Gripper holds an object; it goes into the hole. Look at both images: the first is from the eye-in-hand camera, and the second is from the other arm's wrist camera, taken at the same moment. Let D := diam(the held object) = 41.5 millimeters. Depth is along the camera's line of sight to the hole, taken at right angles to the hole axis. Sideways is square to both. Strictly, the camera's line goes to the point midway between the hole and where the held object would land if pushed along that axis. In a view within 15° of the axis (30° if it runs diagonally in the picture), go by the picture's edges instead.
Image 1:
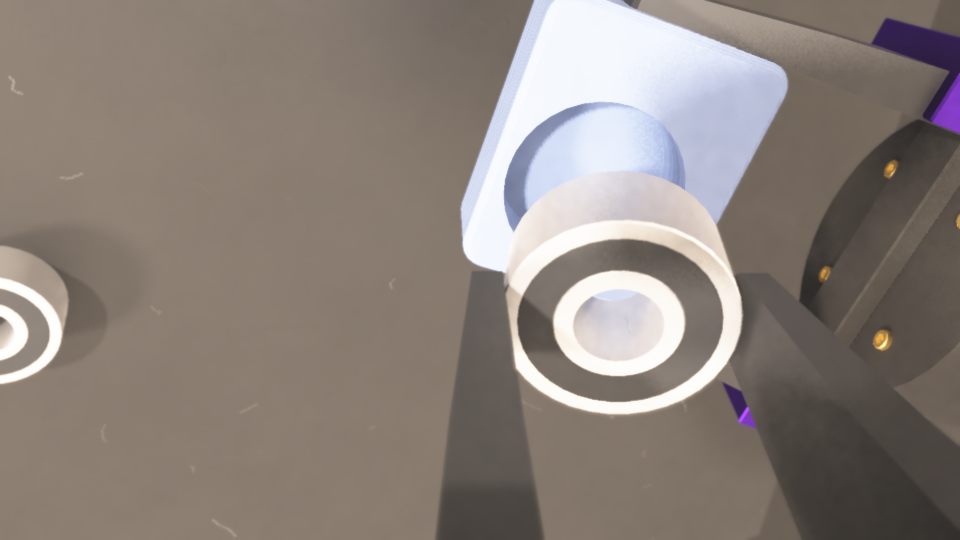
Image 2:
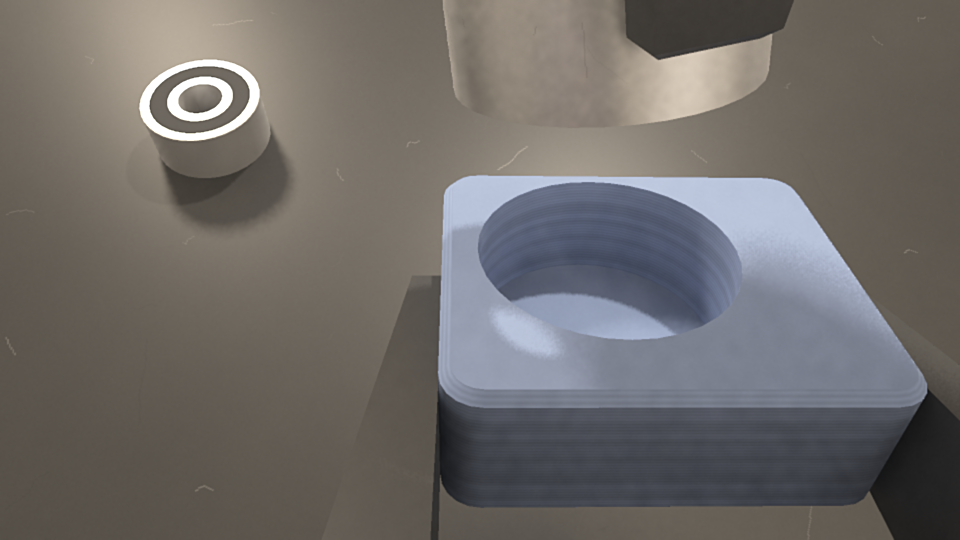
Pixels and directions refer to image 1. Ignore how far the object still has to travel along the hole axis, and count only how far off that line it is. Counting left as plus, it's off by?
3.3 mm
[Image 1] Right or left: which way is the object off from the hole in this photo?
It's off to the left.
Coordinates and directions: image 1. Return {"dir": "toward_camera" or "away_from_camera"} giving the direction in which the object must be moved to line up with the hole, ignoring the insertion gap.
{"dir": "toward_camera"}
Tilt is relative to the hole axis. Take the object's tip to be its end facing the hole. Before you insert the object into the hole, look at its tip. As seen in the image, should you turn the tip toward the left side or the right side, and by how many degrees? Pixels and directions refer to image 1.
The left side, 10 degrees
